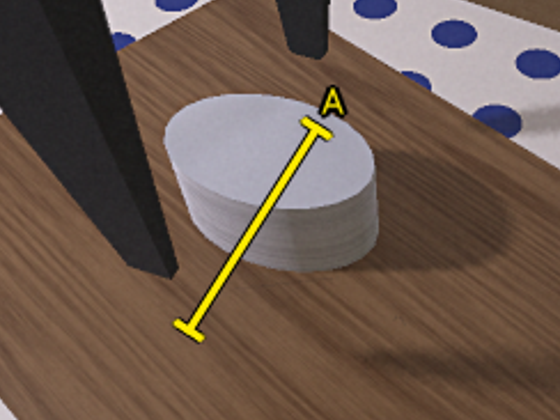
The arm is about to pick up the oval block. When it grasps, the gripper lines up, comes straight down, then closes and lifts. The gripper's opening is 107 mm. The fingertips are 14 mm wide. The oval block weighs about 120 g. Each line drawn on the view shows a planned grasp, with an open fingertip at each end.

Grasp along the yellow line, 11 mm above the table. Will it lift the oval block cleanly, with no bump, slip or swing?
Yes.
